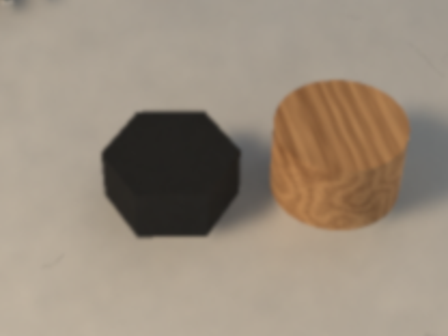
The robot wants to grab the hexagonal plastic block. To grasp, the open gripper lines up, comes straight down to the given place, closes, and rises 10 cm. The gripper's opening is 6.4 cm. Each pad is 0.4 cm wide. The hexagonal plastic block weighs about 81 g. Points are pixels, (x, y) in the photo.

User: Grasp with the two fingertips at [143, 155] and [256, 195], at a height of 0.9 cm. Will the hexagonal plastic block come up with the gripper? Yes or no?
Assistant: No
